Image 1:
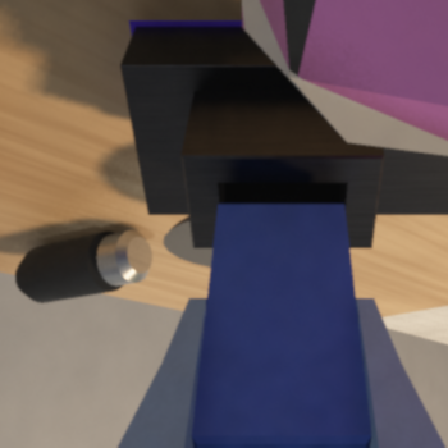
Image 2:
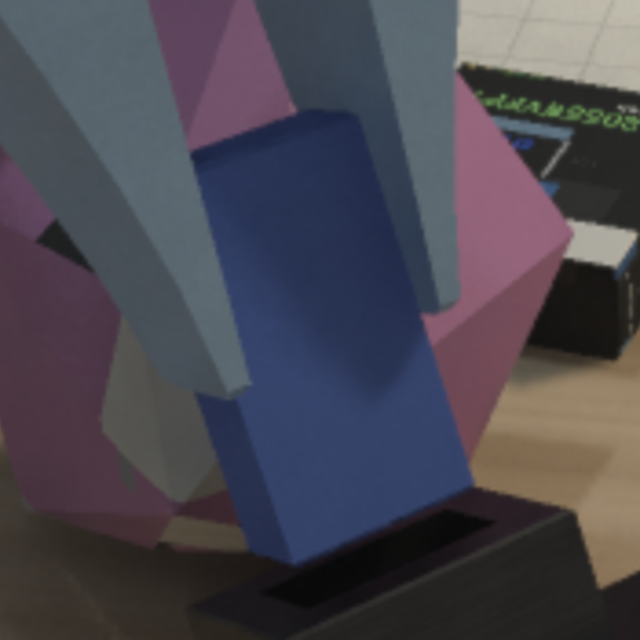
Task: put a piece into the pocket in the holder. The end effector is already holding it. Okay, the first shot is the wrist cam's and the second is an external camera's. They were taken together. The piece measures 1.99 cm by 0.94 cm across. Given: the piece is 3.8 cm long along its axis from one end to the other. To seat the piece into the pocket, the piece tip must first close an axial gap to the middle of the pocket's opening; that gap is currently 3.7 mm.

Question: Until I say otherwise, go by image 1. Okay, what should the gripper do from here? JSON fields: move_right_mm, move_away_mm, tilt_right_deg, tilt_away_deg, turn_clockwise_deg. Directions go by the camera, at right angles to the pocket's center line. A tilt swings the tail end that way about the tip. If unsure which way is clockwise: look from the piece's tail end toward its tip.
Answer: {"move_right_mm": 0.2, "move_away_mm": 0.0, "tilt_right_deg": 0, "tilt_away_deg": 0, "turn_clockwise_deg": 0}
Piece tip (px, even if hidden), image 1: (281, 222)
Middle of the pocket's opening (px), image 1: (282, 206)
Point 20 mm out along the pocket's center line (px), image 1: (282, 305)
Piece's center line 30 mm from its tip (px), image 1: (281, 396)
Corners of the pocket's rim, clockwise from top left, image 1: (217, 182), (347, 182), (343, 228), (221, 228)
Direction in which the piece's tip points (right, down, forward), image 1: [0.00, -0.62, 0.79]
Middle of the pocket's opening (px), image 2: (378, 557)
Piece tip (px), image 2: (364, 523)
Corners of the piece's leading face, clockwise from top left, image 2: (260, 555), (427, 481), (468, 491), (298, 566)
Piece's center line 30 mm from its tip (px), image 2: (265, 223)
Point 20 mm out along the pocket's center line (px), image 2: (313, 362)
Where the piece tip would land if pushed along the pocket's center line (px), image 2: (376, 558)
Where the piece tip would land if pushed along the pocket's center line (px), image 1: (281, 206)
